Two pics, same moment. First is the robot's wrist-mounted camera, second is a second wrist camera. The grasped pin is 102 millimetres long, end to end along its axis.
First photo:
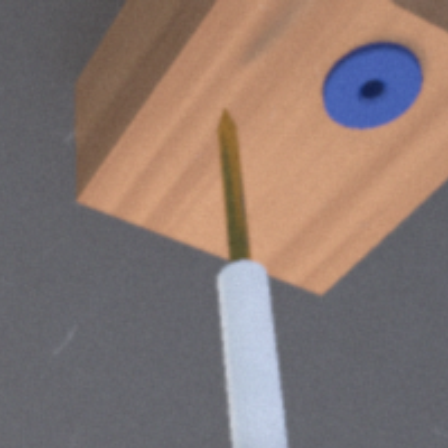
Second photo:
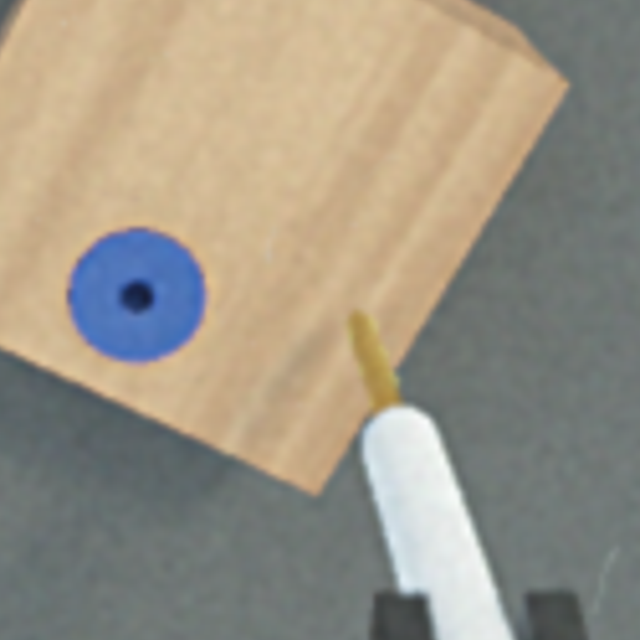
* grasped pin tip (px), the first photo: (224, 108)
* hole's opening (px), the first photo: (372, 92)
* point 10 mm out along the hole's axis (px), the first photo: (380, 129)
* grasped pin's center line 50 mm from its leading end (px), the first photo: (247, 323)
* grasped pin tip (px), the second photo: (354, 310)
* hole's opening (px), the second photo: (137, 300)
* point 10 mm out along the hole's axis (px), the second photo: (138, 328)
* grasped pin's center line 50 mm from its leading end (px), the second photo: (412, 483)
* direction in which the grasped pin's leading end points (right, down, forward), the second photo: [0.00, -0.53, 0.85]
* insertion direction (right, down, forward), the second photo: [0.00, -0.53, 0.85]
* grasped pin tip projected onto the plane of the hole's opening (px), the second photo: (351, 299)
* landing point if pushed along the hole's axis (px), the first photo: (223, 93)
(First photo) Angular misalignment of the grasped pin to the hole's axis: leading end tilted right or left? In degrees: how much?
0 degrees
